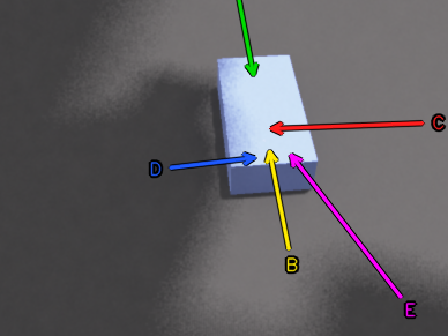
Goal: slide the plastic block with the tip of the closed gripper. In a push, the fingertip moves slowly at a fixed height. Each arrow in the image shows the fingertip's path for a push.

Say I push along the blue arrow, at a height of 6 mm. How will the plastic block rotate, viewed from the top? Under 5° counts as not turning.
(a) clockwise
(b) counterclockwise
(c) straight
b
